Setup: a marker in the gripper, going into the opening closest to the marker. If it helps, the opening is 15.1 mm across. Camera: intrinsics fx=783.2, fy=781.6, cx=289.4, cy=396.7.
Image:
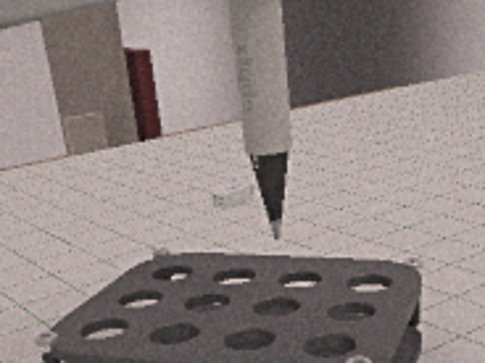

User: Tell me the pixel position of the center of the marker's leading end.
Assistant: [277, 240]

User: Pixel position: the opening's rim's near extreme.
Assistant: [277, 315]

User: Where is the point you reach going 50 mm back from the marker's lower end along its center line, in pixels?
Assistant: [260, 62]

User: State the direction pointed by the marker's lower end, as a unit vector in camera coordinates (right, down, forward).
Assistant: [0.09, 0.87, 0.49]

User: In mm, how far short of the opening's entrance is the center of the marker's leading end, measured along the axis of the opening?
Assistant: 21.5 mm

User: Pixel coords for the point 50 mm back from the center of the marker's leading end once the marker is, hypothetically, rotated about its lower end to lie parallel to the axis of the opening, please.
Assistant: [262, 61]

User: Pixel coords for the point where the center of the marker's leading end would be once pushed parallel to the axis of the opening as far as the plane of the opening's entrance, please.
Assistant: [282, 306]

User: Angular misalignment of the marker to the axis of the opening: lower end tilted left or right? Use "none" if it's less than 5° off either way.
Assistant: none

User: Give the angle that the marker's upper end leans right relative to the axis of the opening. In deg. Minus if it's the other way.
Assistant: -0.8

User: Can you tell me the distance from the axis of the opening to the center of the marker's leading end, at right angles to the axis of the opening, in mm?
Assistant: 2.0 mm
